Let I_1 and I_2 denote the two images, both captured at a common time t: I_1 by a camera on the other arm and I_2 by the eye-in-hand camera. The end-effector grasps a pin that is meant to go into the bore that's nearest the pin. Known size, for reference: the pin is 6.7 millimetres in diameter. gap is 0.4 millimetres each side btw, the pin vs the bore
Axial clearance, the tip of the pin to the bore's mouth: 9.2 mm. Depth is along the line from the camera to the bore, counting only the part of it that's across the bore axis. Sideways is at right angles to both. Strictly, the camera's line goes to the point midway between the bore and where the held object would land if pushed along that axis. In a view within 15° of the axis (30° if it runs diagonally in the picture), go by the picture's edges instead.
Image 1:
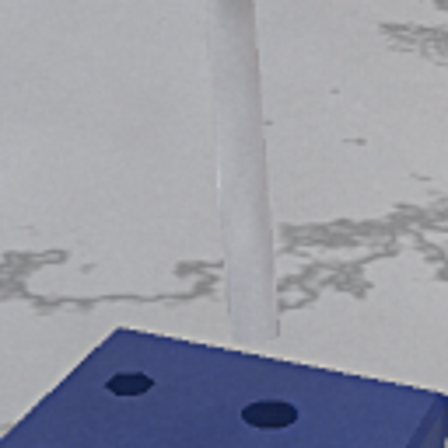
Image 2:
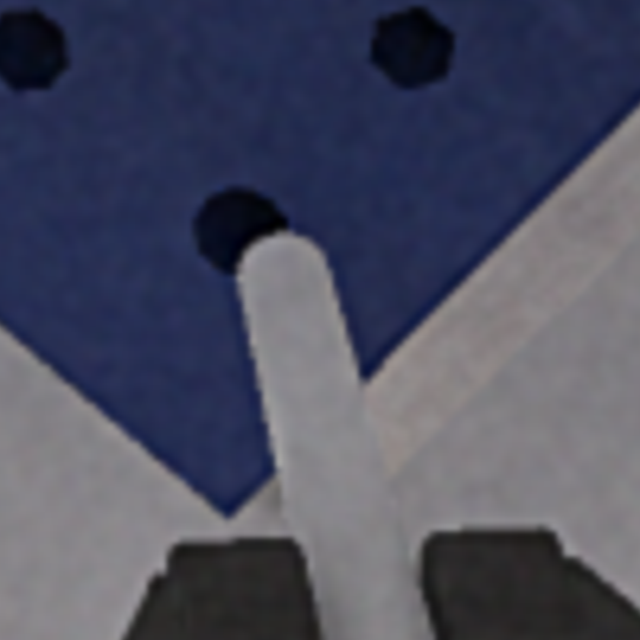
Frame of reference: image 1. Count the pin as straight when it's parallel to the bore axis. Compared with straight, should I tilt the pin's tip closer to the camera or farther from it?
Farther from the camera.
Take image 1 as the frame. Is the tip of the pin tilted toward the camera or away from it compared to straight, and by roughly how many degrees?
Toward the camera, 16.4°
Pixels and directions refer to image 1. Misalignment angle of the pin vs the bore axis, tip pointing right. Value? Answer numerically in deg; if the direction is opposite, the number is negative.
5.4
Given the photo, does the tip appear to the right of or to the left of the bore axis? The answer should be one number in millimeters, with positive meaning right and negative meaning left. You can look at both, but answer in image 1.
-2
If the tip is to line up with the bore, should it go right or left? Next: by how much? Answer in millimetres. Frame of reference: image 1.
2 mm right
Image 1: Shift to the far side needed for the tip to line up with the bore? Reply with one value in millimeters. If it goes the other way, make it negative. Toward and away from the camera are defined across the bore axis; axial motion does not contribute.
-5
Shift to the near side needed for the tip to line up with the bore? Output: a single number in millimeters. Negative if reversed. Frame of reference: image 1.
5
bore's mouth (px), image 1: (270, 413)
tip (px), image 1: (255, 337)
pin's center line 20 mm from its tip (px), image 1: (243, 192)
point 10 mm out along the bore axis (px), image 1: (271, 349)
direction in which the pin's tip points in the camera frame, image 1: [0.05, 0.99, 0.17]
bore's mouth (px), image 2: (241, 233)
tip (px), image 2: (283, 276)
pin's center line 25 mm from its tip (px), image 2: (319, 420)
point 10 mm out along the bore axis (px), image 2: (211, 282)
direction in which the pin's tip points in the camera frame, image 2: [0.00, -0.35, 0.94]
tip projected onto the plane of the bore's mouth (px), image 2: (308, 231)
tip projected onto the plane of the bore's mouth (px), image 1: (254, 394)
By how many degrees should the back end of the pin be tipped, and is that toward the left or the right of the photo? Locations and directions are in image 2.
15.1°, toward the left.
